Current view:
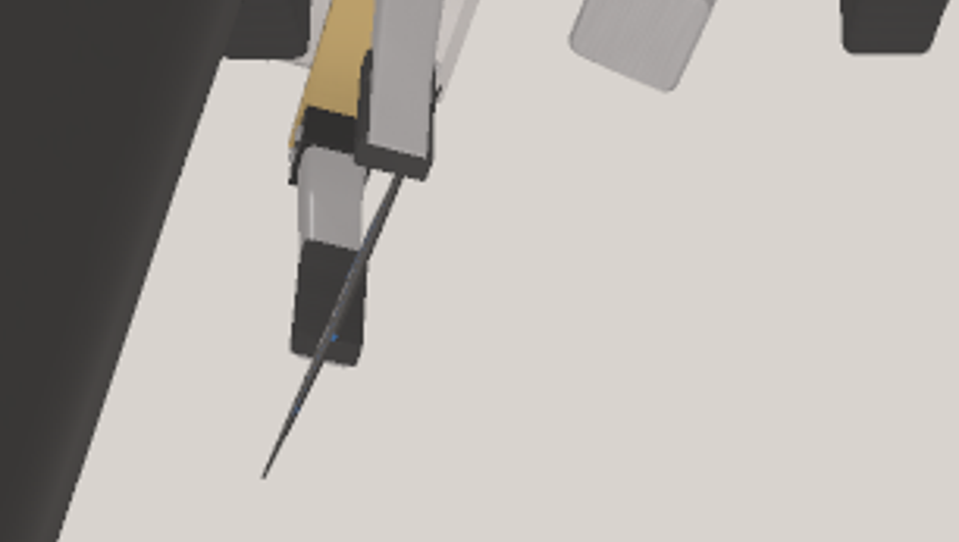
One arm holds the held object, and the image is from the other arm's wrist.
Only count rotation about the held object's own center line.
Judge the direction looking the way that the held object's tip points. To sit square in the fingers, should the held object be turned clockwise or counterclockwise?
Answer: Clockwise
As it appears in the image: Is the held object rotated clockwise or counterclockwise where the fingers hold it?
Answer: Clockwise
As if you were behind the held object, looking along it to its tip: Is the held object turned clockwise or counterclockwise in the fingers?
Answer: Counterclockwise
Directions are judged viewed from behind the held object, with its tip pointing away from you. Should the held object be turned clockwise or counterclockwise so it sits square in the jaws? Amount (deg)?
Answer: Clockwise, 5 degrees
